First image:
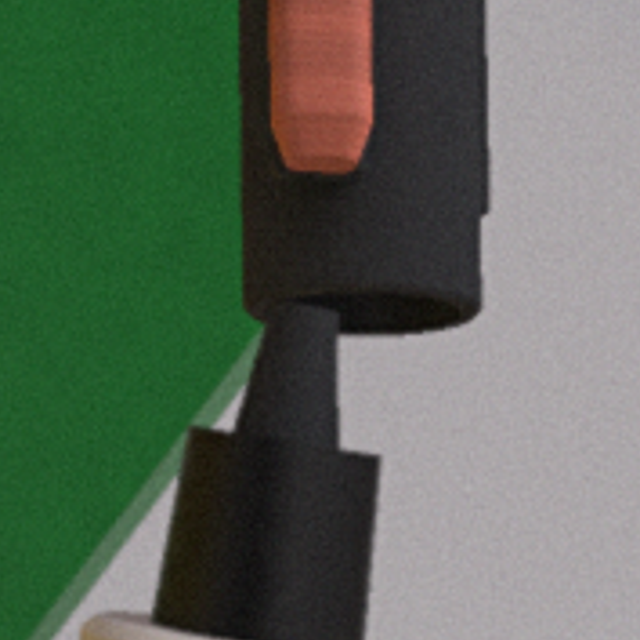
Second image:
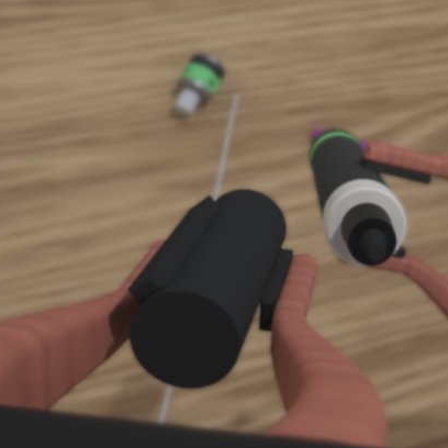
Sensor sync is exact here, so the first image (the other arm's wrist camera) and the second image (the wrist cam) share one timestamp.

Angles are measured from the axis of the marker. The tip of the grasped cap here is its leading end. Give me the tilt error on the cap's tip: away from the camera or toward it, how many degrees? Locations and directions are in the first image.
Toward the camera, 9°
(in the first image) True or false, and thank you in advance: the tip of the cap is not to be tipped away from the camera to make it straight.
False
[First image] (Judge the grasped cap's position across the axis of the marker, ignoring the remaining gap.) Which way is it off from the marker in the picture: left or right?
Right
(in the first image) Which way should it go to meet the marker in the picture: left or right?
Left
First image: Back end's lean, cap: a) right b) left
b
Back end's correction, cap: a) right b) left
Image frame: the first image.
a
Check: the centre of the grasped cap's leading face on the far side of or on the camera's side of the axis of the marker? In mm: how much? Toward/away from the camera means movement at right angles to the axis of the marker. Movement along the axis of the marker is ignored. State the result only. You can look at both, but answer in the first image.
23.5 mm to the far side
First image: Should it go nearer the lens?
Yes
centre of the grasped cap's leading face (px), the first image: (363, 313)
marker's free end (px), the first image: (304, 307)
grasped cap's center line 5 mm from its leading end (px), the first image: (362, 228)
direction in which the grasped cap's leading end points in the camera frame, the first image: [0.02, 1.00, -0.04]
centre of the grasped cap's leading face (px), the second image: (246, 225)
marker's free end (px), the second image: (377, 253)
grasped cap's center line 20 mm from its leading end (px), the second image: (216, 282)
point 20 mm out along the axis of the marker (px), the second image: (394, 295)
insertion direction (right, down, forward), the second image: [-0.13, -0.16, 0.98]
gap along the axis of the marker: 1.6 mm
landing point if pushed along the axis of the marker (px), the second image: (247, 223)
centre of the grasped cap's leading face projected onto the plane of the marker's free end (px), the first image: (359, 341)
